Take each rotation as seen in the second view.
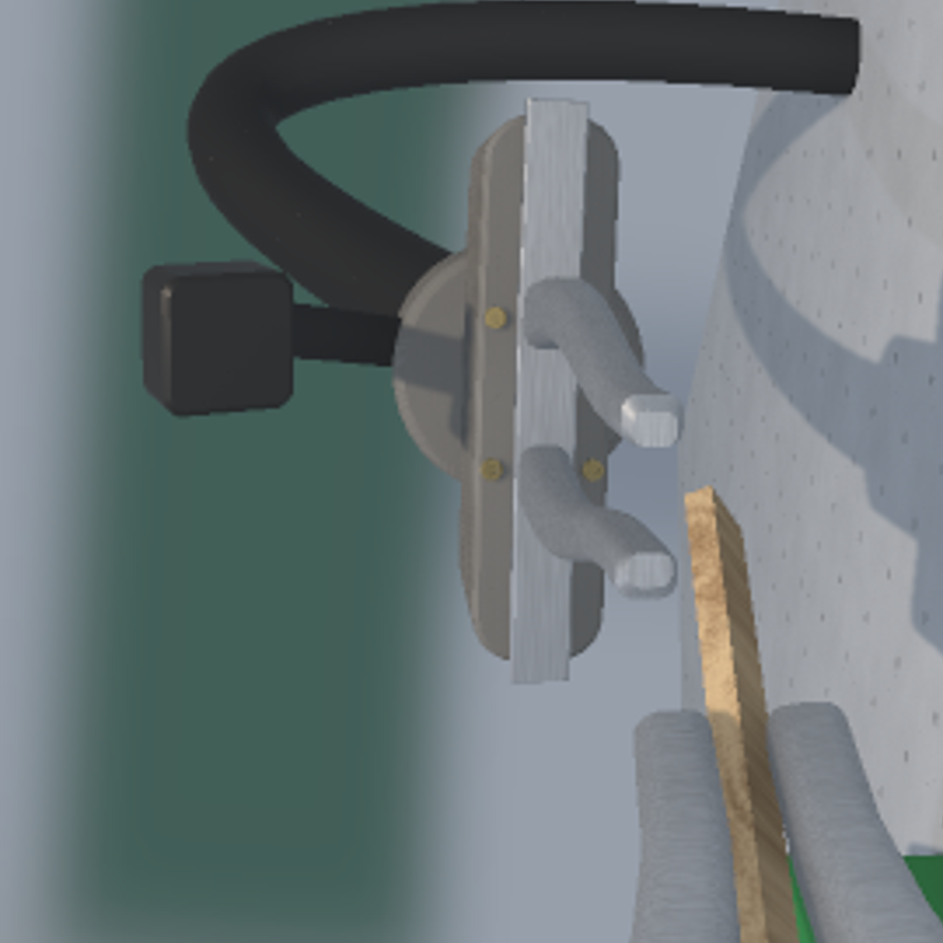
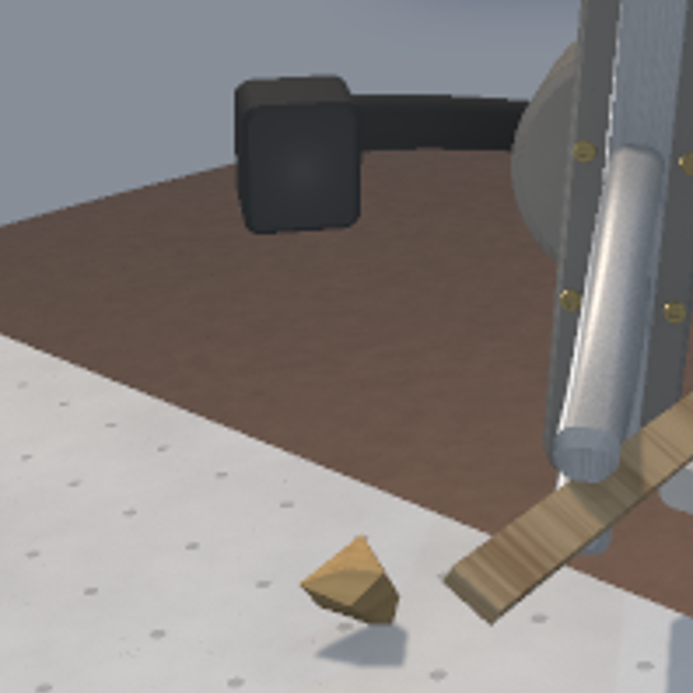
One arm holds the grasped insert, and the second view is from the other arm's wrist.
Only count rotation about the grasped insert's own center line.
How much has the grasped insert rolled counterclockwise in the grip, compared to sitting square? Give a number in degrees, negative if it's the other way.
-26.4
